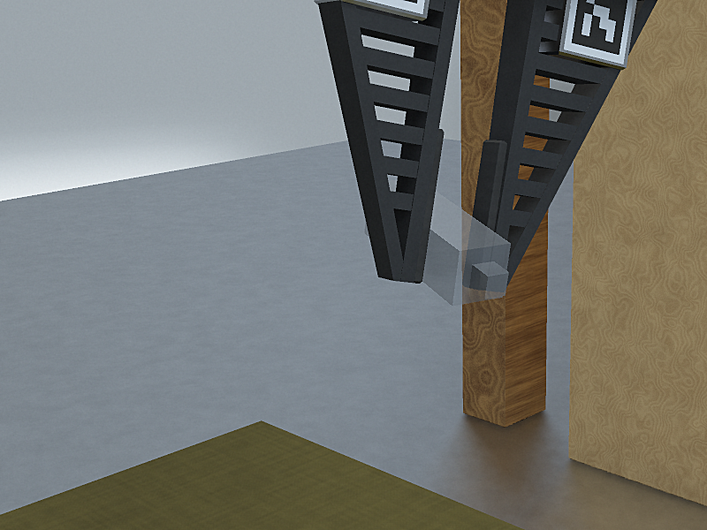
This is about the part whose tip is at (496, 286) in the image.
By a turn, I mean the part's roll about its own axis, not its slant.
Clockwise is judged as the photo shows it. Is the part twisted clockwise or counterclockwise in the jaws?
Counterclockwise
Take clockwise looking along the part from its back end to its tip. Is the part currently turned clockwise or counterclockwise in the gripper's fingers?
Clockwise
